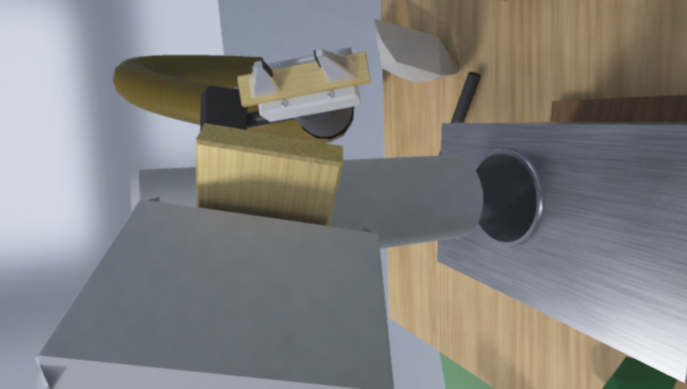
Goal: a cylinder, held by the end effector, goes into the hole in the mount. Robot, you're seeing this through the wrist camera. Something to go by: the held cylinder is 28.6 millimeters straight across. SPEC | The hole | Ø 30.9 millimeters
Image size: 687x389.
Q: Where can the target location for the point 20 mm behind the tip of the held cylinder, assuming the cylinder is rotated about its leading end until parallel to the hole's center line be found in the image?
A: [409, 200]
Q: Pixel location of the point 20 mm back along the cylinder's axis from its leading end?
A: [409, 200]
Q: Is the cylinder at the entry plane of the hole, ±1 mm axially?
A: no
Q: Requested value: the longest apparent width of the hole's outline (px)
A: 89
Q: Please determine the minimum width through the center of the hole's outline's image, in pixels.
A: 65
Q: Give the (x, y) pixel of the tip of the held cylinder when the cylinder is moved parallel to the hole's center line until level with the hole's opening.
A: [488, 192]
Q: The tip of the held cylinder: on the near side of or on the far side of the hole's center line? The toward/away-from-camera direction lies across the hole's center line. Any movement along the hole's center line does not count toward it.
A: far side
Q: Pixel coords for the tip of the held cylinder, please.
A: [458, 195]
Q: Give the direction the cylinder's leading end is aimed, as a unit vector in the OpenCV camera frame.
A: [0.91, -0.08, 0.40]
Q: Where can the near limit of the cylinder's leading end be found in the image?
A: [482, 192]
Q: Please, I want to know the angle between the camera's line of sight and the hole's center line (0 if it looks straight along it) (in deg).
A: 46
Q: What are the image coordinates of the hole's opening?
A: [500, 197]
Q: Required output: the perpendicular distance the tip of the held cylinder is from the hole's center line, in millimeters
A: 5.9
